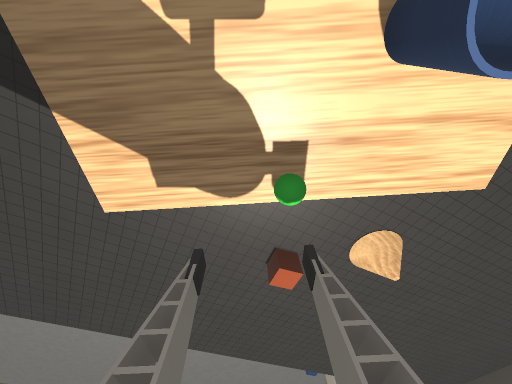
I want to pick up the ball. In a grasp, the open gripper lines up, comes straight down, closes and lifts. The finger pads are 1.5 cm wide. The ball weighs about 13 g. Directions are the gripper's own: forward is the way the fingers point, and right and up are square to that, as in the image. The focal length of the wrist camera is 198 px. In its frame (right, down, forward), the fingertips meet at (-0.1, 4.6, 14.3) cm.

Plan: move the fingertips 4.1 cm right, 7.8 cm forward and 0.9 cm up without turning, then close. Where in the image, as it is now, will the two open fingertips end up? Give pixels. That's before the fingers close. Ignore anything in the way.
(256, 191) and (324, 189)

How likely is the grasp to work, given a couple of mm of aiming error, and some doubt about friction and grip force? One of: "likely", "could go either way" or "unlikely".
could go either way
